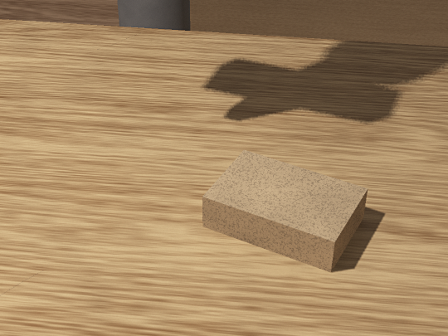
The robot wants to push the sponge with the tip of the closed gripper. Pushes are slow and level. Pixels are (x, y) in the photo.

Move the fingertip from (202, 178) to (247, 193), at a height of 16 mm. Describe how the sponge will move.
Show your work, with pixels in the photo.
In the photo, it goes mostly right.
The center of mass is at (285, 207).
The push's line passes through the center of mass.
Pushing right, through the center of mass, slides it with almost no turn.
Answer: It slides along with almost no turn.
